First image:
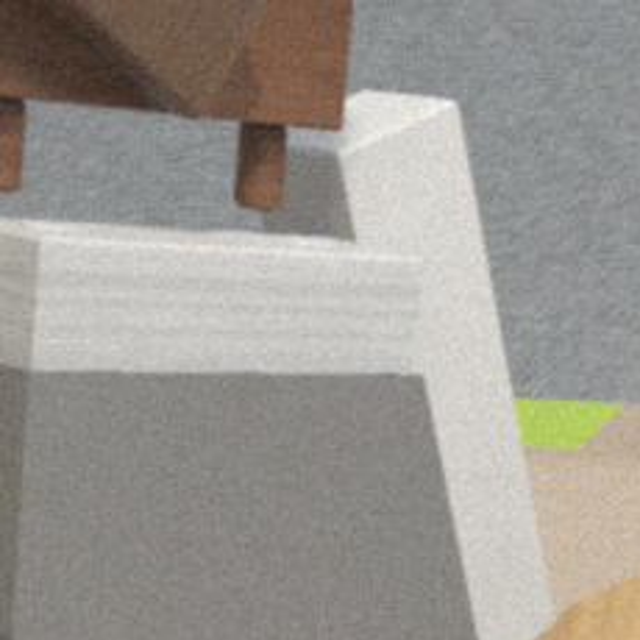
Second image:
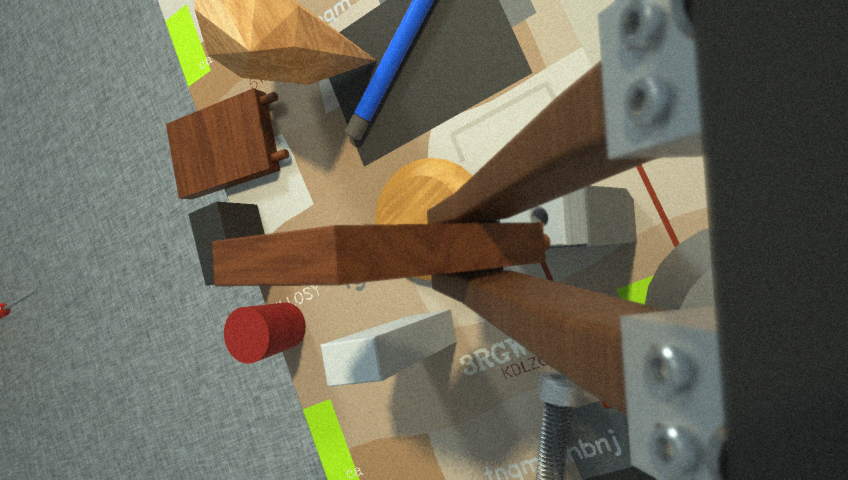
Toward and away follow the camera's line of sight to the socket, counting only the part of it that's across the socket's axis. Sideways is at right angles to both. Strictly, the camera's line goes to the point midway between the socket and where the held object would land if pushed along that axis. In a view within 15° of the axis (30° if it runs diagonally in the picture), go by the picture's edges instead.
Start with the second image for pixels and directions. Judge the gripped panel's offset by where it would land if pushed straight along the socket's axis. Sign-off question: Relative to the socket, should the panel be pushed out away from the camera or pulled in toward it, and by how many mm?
Out away from the camera, 3.1 mm

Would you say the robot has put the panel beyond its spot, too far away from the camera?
No

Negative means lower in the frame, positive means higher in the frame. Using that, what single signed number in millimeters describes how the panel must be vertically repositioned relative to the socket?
+6.7 mm

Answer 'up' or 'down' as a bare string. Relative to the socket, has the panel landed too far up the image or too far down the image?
down
